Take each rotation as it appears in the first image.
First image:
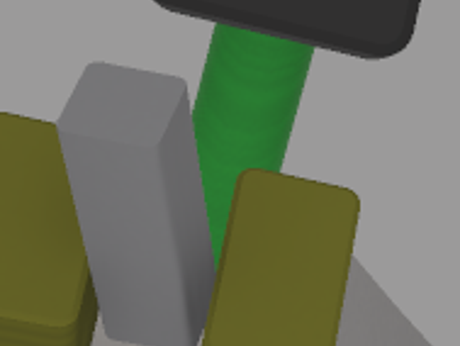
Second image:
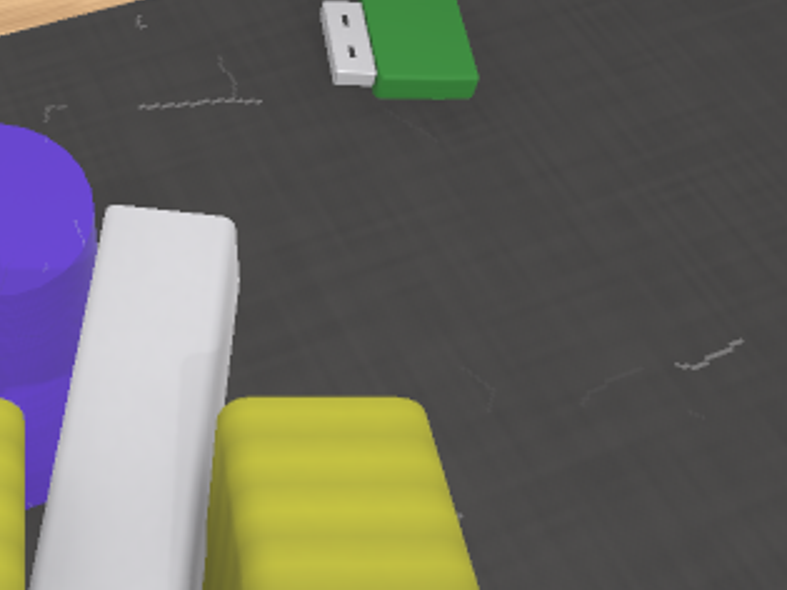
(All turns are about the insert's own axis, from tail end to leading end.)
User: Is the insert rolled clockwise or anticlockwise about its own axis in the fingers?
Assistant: Clockwise
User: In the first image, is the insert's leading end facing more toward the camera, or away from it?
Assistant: Toward
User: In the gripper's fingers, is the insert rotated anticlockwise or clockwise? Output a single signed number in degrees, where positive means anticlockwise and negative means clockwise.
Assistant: -9
